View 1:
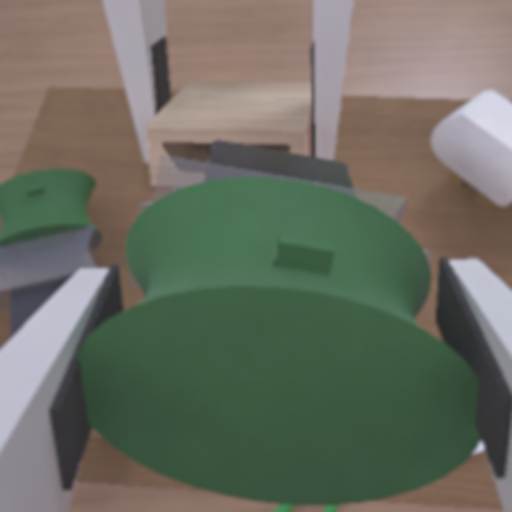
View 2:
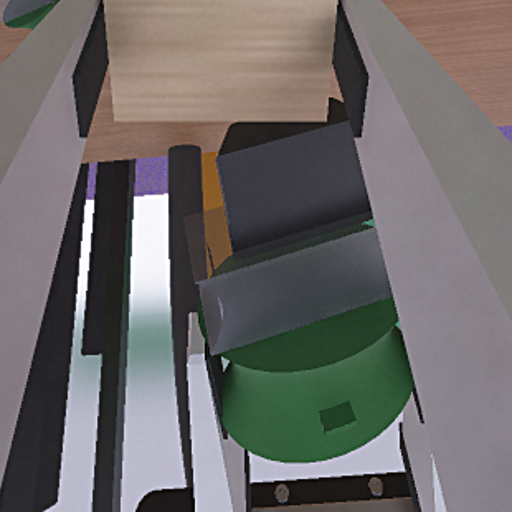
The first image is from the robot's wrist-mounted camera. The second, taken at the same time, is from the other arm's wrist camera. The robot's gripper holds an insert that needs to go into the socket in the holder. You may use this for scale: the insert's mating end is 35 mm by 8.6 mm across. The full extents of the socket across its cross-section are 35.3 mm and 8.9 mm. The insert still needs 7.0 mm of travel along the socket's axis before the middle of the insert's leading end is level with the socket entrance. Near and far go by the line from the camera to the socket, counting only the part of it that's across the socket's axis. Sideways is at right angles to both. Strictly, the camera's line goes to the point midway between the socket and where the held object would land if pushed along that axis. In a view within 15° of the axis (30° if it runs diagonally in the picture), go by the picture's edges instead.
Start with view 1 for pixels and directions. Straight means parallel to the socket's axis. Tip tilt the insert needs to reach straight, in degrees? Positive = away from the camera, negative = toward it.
-3°
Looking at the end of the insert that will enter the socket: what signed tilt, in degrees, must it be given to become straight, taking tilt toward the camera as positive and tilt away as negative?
3°
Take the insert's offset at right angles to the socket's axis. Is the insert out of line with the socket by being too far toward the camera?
Yes
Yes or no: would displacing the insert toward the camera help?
No
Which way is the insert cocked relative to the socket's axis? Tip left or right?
left
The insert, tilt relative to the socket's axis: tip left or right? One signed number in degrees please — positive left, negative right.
7
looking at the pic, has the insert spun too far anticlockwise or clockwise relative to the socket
clockwise
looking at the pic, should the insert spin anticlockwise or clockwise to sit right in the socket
anticlockwise
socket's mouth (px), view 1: (226, 158)
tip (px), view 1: (277, 165)
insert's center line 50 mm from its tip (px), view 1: (280, 256)
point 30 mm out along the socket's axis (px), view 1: (201, 203)
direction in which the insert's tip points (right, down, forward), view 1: [-0.02, -0.36, 0.93]
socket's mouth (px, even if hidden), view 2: (220, 93)
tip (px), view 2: (287, 122)
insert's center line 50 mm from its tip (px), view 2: (305, 273)
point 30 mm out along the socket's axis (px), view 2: (220, 193)
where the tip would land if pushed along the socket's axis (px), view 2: (289, 97)
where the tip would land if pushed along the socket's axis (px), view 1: (281, 156)
